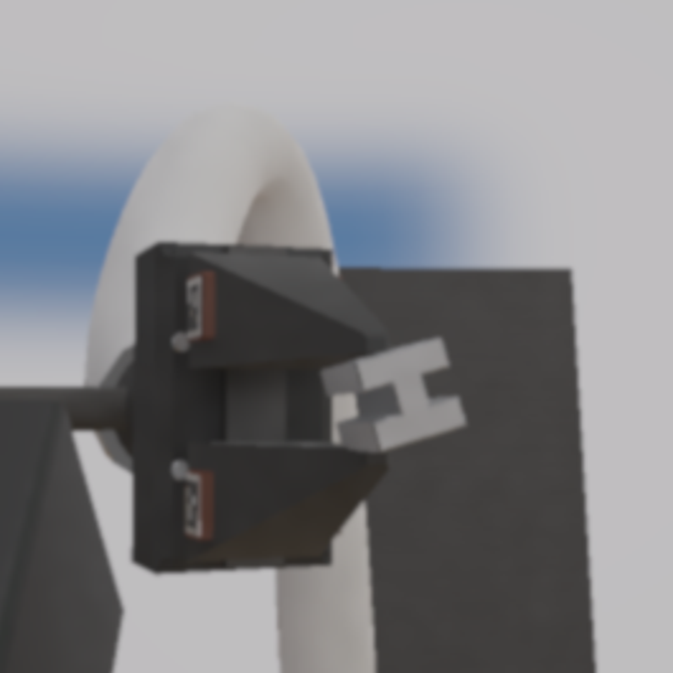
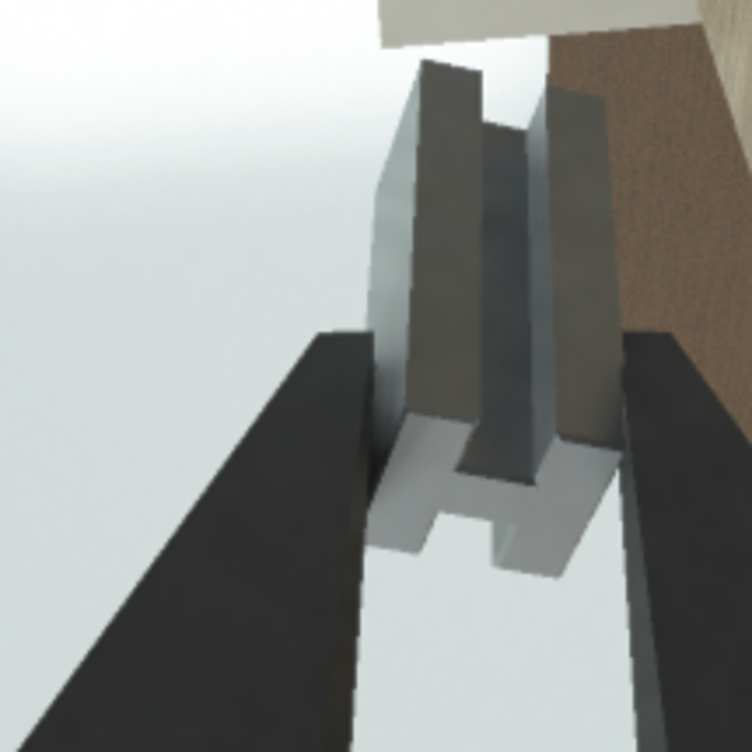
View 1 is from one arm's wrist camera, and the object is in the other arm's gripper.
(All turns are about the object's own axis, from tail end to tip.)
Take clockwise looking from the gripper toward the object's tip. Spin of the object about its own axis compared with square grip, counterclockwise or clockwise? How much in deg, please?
clockwise, 16°
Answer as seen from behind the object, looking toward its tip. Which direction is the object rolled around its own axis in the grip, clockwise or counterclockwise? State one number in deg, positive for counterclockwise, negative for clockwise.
-16
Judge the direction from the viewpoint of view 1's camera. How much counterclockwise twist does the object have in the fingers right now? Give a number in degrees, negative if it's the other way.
16
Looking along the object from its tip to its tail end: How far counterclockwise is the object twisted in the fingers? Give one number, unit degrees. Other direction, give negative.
16
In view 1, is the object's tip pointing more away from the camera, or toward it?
toward
